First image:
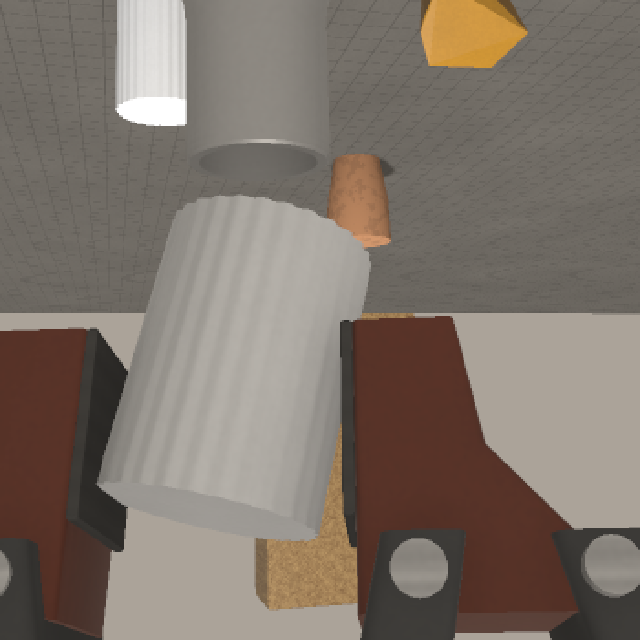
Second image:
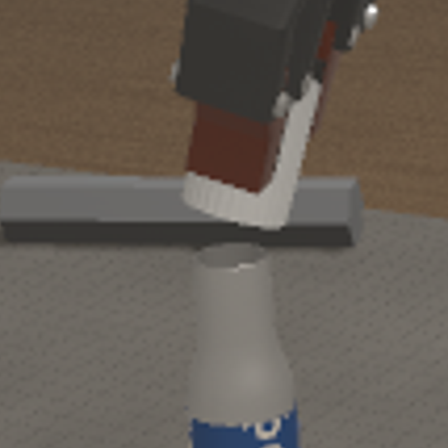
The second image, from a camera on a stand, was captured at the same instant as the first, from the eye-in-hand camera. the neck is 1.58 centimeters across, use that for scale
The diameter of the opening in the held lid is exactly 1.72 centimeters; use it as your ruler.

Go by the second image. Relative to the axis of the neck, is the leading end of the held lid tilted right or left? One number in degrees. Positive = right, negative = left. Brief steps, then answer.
Leading end at x=233, y=210
10 mm back along its center line: x=245, y=162
If it were straight, that would be at x=229, y=162
The difference has a component of 16.2 px right
At about 5.04 px/mm, that's 16.2 / 5.04 = 3.2 mm
Its back end leans asin(3.2 / 10) = 19° that way, so its leading end points left
=> -19

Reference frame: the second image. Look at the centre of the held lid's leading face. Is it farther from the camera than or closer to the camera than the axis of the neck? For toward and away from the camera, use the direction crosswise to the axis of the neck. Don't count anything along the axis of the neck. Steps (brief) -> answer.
The second image: leading end at x=233, y=210, neck at x=229, y=255
The first image: leading end at x=271, y=247, neck at x=258, y=163
Let g be the gap along the axis, d the offset away from the second image's camera, and s the offset to the right in the second image
s ≈ 1.5 mm
In the second image it looks 8.7 mm out along the axis: 0.95 g + 0.32 d = 8.7
In the first image it looks 1.3 mm across the axis (right is positive): -0.9 d - 0.44 s = 1.3
Solving: g = 9.9 mm, d = -2.2 mm
=> closer

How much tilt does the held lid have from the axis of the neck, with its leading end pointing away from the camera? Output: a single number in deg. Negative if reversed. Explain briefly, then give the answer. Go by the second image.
If it were straight, the held lid would be seen about 72° from end-on
It's seen about 79° from end-on
Its back end leans 79 - 72 = 7° farther from the camera, so its leading end points closer to the camera
=> -7
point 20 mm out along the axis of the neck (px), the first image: x=261, y=344
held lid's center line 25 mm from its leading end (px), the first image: x=215, y=477
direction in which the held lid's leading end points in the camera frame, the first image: [0.19, -0.90, 0.39]
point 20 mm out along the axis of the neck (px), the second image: x=222, y=158
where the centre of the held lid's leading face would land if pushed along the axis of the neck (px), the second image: x=237, y=258
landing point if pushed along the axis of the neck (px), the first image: x=270, y=157

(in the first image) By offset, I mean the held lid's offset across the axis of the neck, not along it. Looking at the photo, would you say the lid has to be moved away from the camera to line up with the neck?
Yes
